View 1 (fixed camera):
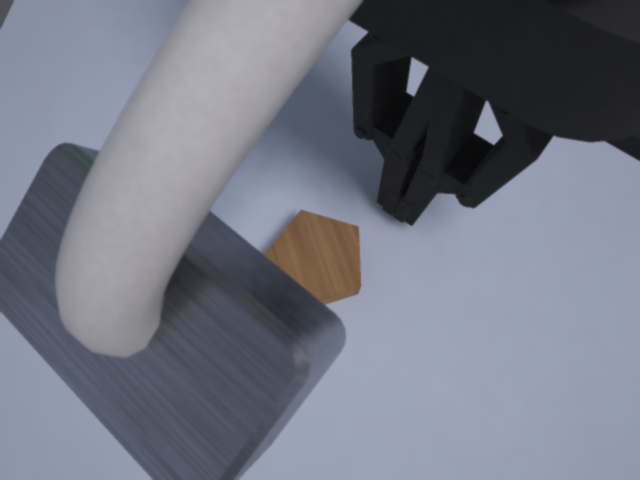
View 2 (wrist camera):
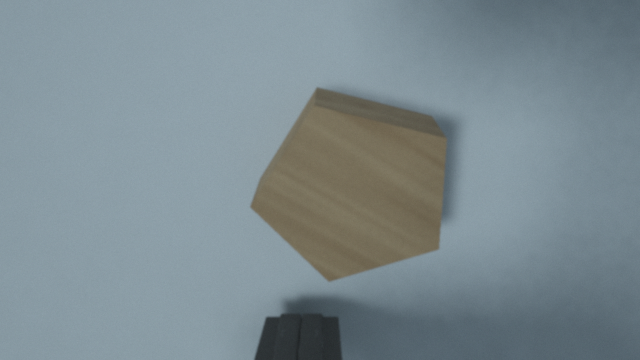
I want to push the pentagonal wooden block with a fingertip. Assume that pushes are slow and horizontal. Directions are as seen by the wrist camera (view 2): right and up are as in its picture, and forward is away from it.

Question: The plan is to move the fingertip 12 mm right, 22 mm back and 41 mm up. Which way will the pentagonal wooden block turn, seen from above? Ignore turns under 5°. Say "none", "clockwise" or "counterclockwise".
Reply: none
